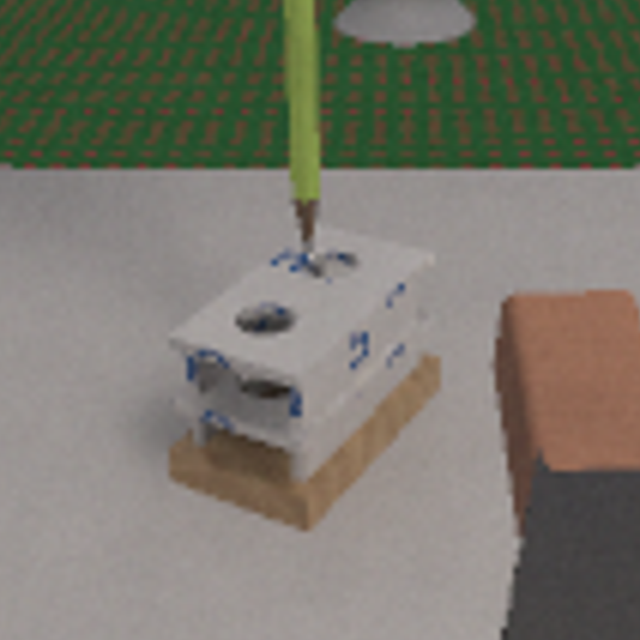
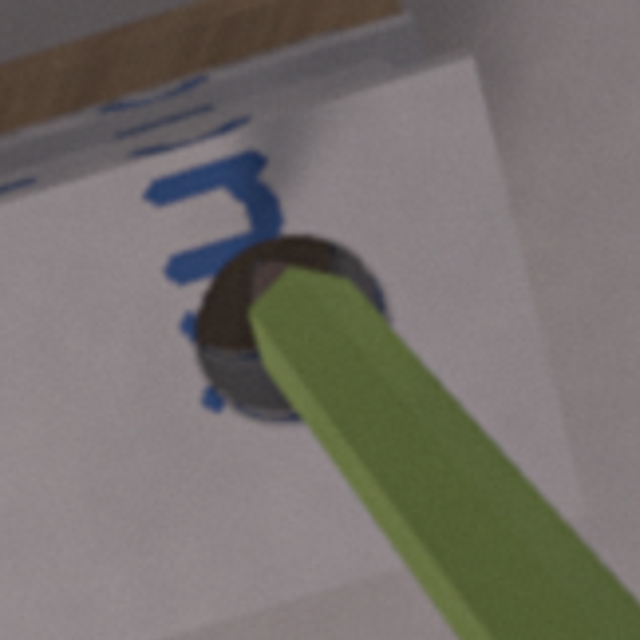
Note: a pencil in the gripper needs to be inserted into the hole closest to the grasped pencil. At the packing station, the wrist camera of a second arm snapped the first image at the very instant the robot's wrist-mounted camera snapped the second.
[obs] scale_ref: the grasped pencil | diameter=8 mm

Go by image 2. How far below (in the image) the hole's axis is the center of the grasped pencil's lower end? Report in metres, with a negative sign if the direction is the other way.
-0.0053
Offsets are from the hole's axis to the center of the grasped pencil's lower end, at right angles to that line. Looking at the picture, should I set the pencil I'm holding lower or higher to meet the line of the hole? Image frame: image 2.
lower
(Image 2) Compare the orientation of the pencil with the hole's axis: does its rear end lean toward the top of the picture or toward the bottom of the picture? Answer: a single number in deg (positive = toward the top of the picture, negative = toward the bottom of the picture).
0
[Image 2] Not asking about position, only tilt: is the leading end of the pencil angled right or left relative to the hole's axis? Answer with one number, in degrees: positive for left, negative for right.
0
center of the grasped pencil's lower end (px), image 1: (308, 254)
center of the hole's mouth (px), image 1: (331, 263)
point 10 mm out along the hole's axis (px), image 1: (330, 228)
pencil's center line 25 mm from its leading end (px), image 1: (305, 164)
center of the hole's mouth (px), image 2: (292, 330)
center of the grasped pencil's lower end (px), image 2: (260, 265)
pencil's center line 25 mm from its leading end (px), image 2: (330, 353)
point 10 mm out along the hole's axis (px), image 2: (319, 365)
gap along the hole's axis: 0.0019 m
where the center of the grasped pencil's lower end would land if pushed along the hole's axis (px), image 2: (255, 259)
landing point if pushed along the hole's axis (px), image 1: (308, 260)
